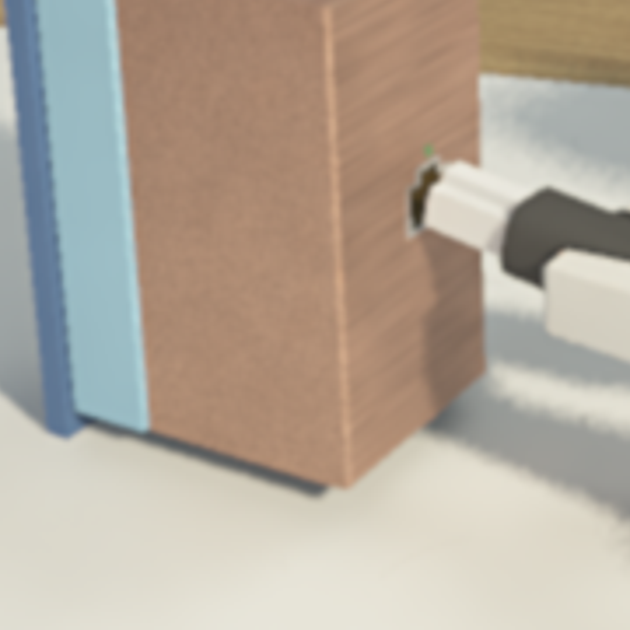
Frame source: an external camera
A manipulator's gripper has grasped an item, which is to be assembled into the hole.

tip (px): (444, 195)
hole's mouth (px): (429, 199)
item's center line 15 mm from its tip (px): (524, 228)
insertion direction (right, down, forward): [-0.80, -0.14, 0.59]
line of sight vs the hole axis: 62°
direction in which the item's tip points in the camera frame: [-0.78, -0.32, 0.53]
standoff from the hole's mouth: 0.29 cm
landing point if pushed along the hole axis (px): (429, 192)

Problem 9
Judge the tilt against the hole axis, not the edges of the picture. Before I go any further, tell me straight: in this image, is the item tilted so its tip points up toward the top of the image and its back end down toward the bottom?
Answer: Yes

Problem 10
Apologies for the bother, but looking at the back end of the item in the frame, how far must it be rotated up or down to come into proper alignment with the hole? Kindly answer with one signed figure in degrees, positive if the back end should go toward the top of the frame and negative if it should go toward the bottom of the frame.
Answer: +10°
